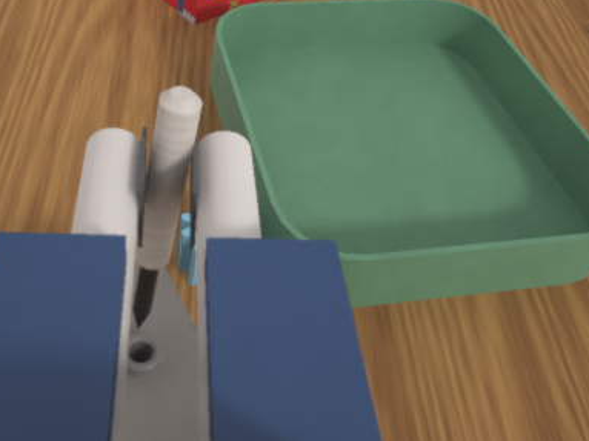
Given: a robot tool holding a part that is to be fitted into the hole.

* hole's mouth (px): (140, 350)
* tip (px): (138, 326)
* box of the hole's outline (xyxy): [128, 339, 153, 361]
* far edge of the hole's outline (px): (140, 339)
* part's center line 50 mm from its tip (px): (164, 189)
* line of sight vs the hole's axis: 34°
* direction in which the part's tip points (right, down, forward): [-0.15, 0.81, 0.56]
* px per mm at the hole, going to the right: 3.7
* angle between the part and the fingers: 91°
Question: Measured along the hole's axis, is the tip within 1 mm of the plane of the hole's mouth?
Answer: no
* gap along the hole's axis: 0.0061 m
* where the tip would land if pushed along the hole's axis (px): (138, 340)
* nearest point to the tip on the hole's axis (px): (140, 336)
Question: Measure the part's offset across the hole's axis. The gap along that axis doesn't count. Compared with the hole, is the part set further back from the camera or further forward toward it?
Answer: Further back
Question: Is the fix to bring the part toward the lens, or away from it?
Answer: Toward the lens, 2.9 mm.
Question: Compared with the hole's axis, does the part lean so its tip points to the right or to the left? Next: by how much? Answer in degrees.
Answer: left, 7°
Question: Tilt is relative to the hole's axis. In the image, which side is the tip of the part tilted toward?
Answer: Left
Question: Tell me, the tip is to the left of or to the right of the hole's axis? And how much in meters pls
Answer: left, 0.0006 m
